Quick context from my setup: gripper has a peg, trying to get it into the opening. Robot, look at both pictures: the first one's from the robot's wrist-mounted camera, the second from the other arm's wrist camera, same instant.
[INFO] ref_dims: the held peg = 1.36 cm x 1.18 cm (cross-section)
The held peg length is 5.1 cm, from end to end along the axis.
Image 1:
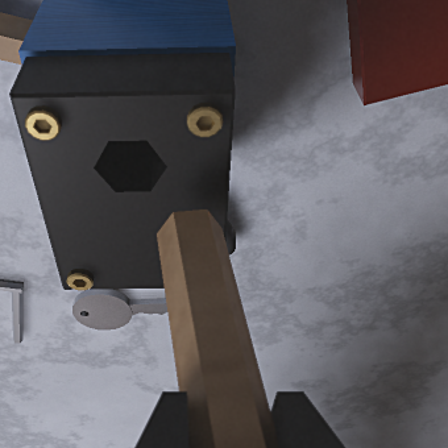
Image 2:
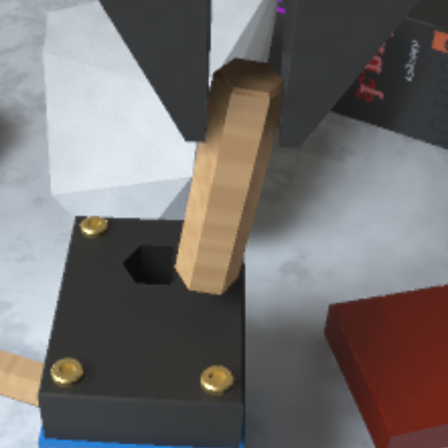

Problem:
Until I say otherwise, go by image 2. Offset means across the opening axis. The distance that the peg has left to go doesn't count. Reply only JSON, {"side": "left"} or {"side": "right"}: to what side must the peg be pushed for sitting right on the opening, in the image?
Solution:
{"side": "left"}
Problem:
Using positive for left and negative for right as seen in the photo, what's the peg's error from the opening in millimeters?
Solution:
-11 mm
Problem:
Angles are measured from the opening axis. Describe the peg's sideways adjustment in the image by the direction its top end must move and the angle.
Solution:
Left, 7°
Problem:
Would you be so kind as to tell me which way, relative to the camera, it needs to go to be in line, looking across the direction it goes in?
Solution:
Away from the camera
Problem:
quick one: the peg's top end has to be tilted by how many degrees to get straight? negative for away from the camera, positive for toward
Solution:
-2°
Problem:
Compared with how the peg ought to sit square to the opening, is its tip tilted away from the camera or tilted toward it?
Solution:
Away from the camera
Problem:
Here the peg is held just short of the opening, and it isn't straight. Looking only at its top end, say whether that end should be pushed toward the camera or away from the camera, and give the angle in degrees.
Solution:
Away from the camera, 2°
